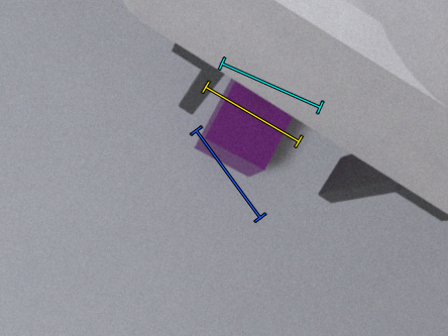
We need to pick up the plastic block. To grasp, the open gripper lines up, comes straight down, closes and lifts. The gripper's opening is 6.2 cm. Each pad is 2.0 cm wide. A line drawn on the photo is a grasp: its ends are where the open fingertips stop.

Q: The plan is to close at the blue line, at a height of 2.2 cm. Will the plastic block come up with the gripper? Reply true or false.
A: false
